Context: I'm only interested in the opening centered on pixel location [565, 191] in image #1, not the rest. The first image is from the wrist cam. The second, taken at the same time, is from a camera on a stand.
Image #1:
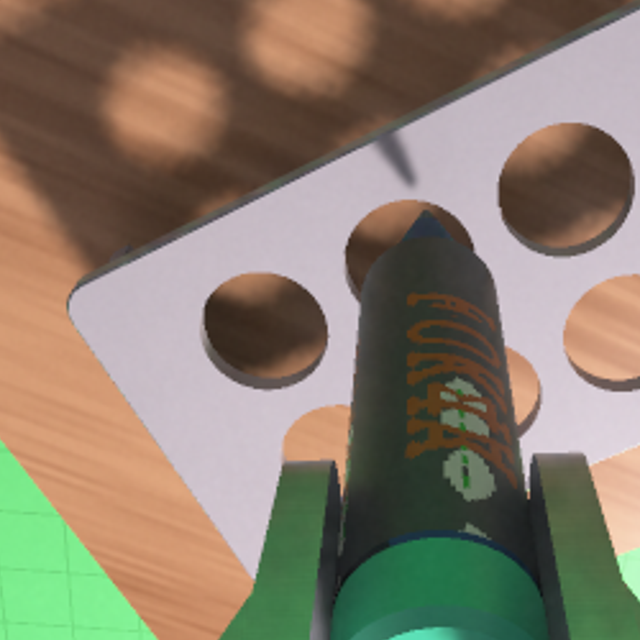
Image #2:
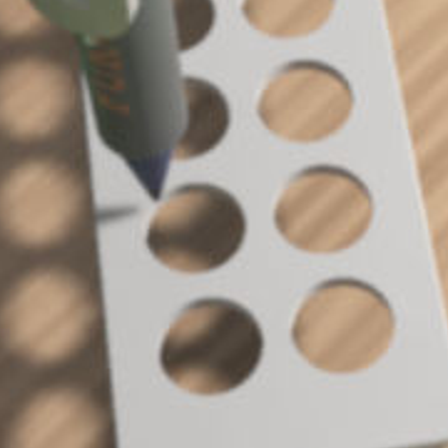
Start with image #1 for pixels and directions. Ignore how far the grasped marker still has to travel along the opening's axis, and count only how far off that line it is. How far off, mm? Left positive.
18.6 mm
